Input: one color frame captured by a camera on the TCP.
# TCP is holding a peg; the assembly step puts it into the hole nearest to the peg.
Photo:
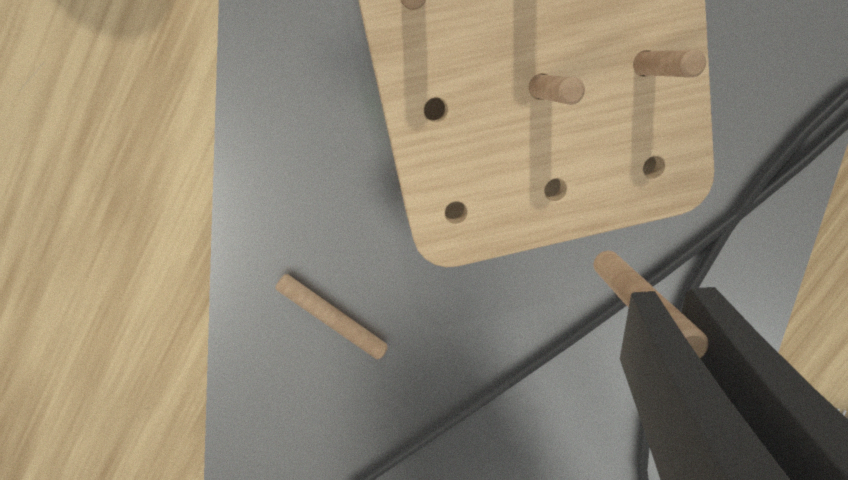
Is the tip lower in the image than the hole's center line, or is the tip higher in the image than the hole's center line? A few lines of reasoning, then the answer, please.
Tip at [605, 262], hole at [555, 190]
Gap along the axis ≈ 38.5 mm
Pushed straight in, it lands at [557, 222]
Its miss has a component of 32.5 px toward the bottom of the picture
Scale that way ≈ 3.11 px/mm
Offset = 32.5 / 3.11 = 10.5 mm
So: lower

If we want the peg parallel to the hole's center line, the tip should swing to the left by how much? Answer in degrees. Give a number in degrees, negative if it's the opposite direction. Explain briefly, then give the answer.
Tip at [605, 262]
10 mm back along its center line: [619, 276]
If it were straight, that would be at [622, 276]
The difference has a component of 2.7 px to the left
At about 4.06 px/mm, that's 2.7 / 4.06 = 0.7 mm
Its tail end leans asin(0.7 / 10) = 4° that way, so its tip points to the right
So: 4
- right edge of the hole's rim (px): [567, 189]
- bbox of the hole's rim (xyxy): [544, 178, 567, 201]
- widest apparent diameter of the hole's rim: 23 px
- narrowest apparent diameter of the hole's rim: 21 px
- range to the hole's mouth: 18.7 cm
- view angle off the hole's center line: 22°
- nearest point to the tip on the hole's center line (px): [604, 222]
